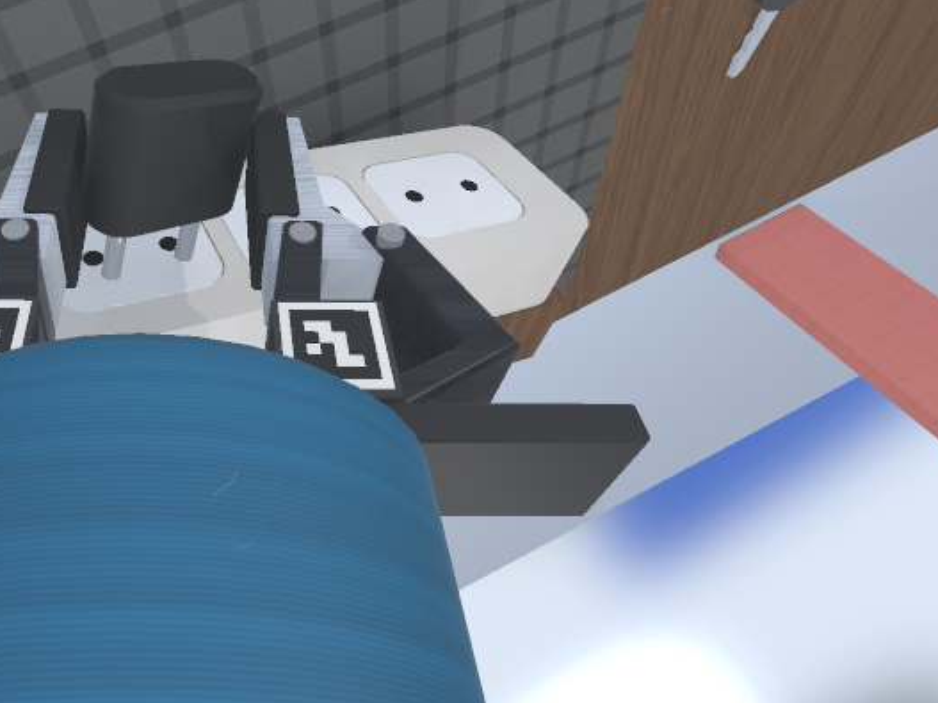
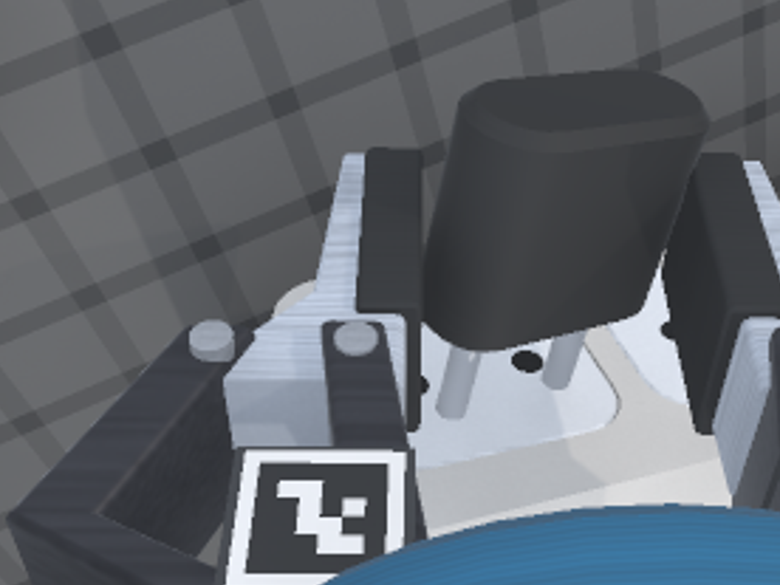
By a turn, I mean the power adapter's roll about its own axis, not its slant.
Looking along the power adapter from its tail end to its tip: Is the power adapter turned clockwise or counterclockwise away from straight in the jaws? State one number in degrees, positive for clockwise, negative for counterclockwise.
-32.1

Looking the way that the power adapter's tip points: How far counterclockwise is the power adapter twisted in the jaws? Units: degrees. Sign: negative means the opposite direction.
+32.1

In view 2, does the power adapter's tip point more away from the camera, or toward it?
Away

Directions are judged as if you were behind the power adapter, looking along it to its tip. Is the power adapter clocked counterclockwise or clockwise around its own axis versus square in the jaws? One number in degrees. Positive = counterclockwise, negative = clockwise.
+32.1
